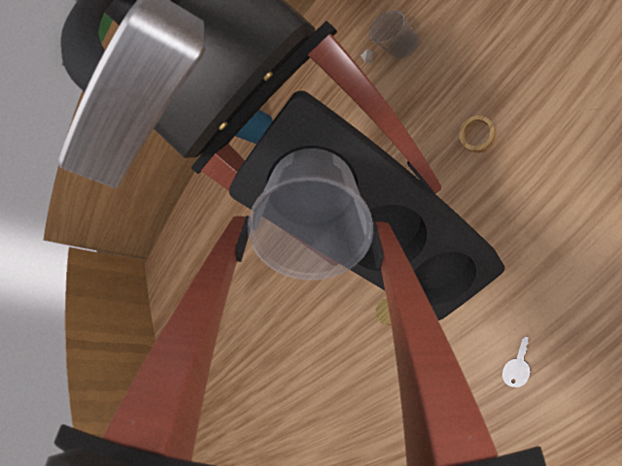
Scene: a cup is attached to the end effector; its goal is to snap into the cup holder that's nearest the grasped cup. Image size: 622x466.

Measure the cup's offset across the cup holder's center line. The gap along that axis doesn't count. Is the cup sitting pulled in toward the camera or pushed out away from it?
Pulled in toward the camera, 1.1 mm.
